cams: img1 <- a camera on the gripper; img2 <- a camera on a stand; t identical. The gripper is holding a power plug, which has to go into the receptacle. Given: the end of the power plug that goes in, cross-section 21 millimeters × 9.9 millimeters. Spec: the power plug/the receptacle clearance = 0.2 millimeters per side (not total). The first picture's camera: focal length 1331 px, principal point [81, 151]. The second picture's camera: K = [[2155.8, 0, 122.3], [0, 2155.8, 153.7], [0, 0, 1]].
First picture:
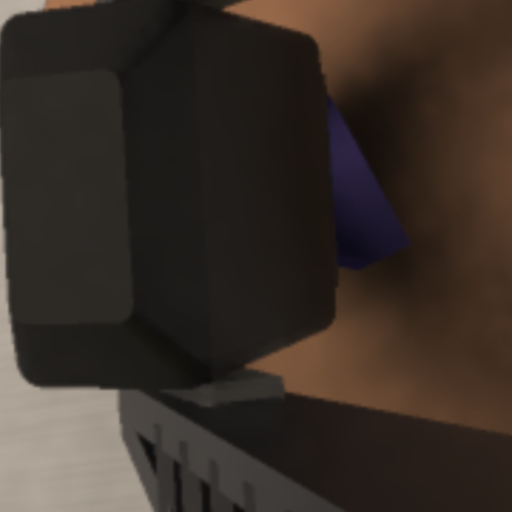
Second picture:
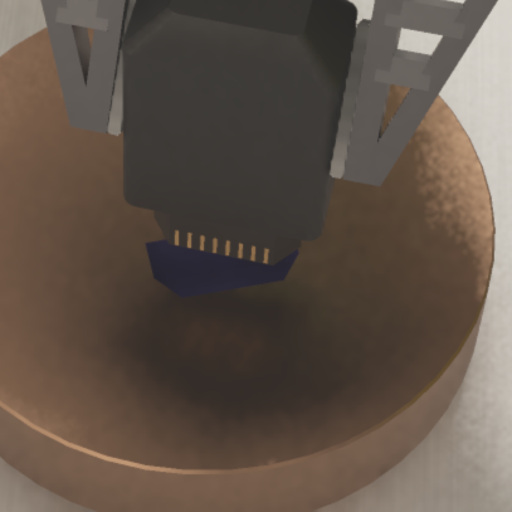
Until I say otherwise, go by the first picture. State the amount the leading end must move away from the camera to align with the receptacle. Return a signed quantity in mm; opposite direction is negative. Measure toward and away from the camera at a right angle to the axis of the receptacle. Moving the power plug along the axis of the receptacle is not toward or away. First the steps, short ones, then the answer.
The first picture: leading end at [284, 182], receptacle at [319, 176]
The second picture: leading end at [228, 227], receptacle at [225, 259]
Let g be the gap along the axis, d the offset away from the first picture's camera, and s the offset downward in the first picture
s ≈ 0.4 mm
In the first picture it looks 3.4 mm out along the axis: 0.27 g + 0.96 d = 3.4
In the second picture it looks 4.5 mm out along the axis: 0.56 g - 0.82 d - 0.15 s = 4.5
Solving: g = 9.4 mm, d = 0.9 mm
=> -0.9

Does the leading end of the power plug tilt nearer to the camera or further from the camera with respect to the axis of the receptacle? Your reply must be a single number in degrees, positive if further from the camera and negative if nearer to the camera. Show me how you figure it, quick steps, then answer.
Leading end at [284, 182]
30 mm back along its center line: [172, 190]
If it were straight, that would be at [171, 189]
The difference has a component of 0.7 px nearer to the camera
At about 11.62 px/mm, that's 0.7 / 11.62 = 0.1 mm
Its back end leans asin(0.1 / 30) = 0° that way
=> 0

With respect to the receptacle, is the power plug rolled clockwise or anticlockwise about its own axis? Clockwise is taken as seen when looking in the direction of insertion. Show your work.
Across its leading end, its midline runs from [278, 78] to [291, 287]
Matched to the receptacle, that would run from [236, 91] to [334, 276]
So it's rolled about 25° clockwise
=> Clockwise
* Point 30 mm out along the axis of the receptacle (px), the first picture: [222, 181]
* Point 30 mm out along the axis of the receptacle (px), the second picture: [231, 133]
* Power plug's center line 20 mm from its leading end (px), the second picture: [233, 141]
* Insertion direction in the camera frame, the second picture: [0.01, 0.59, 0.80]
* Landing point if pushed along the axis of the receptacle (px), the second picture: [226, 265]
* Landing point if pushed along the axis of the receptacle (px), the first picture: [311, 180]

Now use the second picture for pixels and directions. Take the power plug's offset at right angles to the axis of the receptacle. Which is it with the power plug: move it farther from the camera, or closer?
Move it farther from the camera, 0.9 mm.

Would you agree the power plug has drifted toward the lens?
Yes
